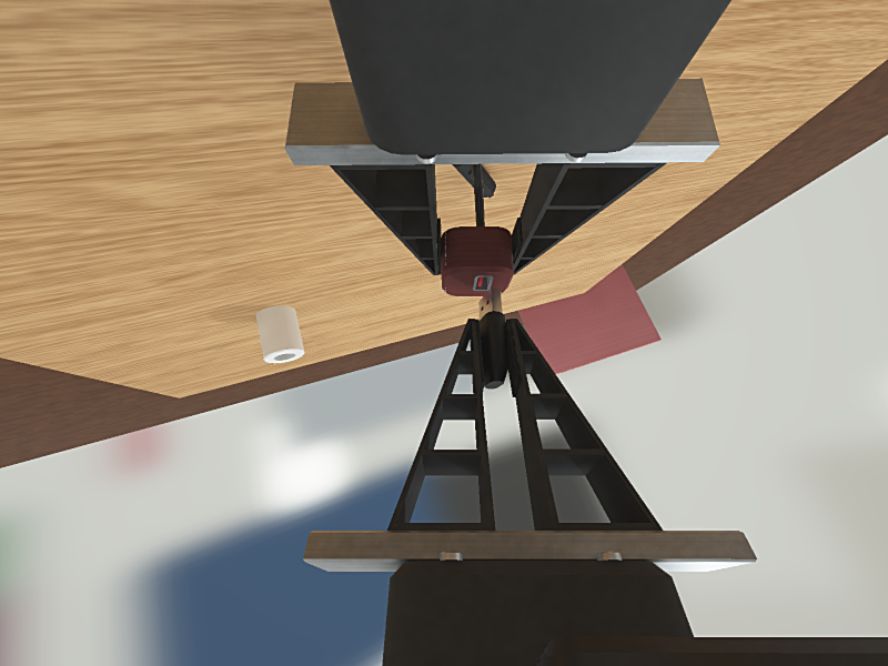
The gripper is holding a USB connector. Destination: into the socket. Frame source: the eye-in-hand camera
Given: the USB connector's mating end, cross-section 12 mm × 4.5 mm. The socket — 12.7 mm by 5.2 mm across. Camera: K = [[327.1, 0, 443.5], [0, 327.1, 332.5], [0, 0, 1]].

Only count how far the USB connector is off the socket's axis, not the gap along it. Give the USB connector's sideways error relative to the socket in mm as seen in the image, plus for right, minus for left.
+3 mm

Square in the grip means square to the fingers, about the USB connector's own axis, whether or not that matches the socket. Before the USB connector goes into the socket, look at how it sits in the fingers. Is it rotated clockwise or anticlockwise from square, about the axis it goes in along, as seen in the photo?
It's rotated clockwise from square.

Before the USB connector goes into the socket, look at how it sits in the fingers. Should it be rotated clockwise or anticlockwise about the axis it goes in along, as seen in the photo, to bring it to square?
It should be rotated anticlockwise.

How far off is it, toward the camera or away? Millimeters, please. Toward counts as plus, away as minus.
-3 mm

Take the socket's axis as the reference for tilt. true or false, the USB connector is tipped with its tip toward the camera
false

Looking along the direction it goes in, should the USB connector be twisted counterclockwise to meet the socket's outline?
Yes.

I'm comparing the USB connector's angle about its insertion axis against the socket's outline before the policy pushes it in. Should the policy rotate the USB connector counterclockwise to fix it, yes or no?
Yes.

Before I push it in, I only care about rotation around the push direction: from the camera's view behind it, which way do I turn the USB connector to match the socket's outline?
Counterclockwise
